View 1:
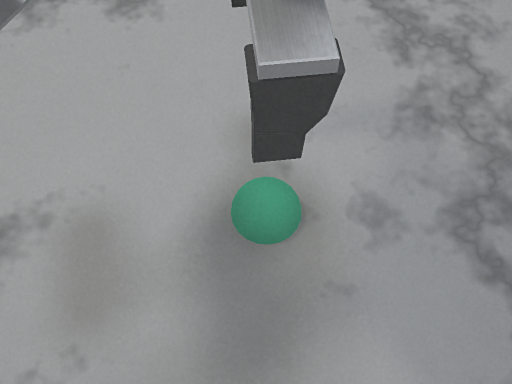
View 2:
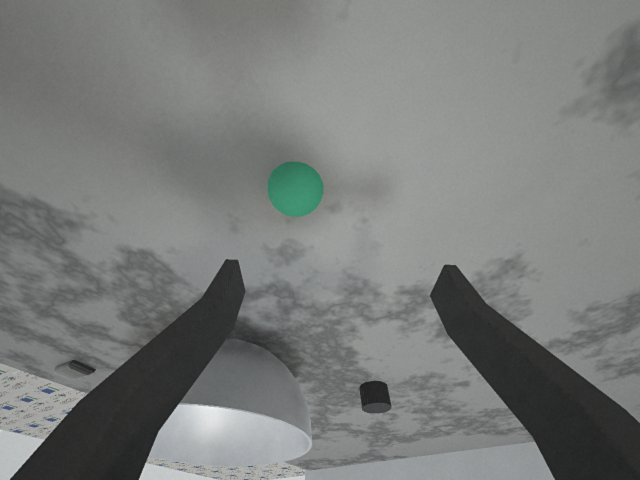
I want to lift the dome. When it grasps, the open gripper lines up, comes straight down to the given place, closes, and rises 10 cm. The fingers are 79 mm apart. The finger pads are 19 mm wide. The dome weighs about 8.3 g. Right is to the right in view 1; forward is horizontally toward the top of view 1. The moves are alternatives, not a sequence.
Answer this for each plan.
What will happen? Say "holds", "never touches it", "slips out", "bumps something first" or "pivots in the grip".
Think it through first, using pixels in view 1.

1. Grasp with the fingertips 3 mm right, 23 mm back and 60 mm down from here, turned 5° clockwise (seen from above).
Open fingertips: (265, 125) and (271, 264)
Their height above the table: 22 mm
Way in: clear.
Between the pads: nothing. They close 3 mm short of it.
Answer: never touches it

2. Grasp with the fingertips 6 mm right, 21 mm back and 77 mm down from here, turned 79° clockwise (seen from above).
Open fingertips: (199, 222) and (341, 181)
Their height above the table: 5 mm
Way in: clear.
The fingers overlap it by 14 mm from their tips.
Width at the pads: 36 mm
Once gripped, the pads press on it about 15° from head-on.
Weight: about 8.3 g
Center of mass: (266, 205), 2 mm horizontally from the middle of where it's gripped
The pads can hold that.
Answer: holds
